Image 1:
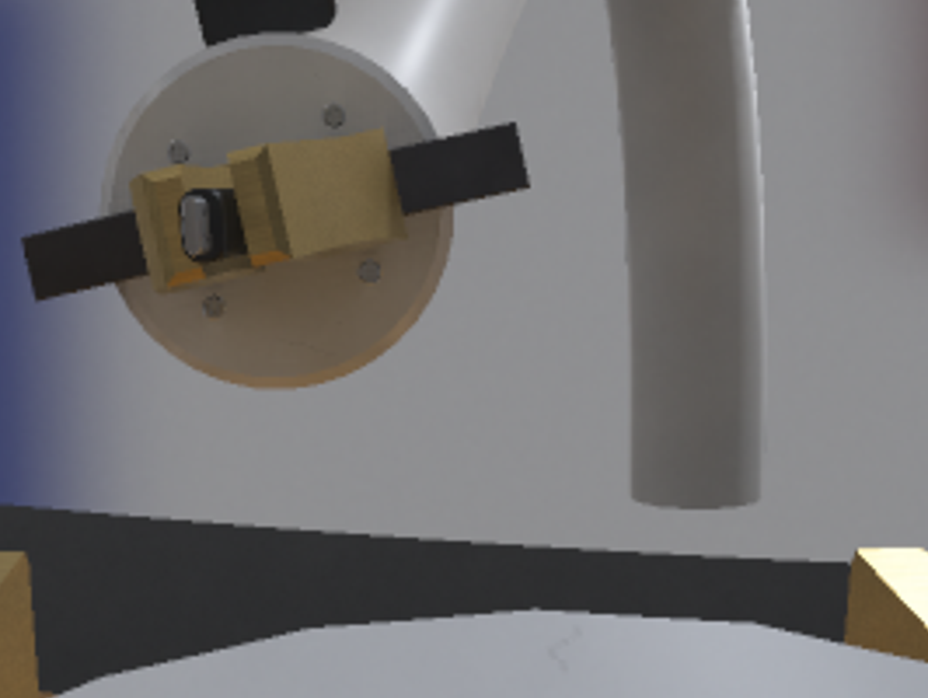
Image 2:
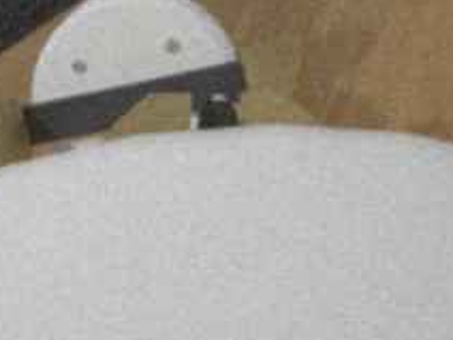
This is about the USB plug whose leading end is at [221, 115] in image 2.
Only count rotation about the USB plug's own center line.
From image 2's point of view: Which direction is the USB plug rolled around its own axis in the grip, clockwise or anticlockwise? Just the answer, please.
Anticlockwise
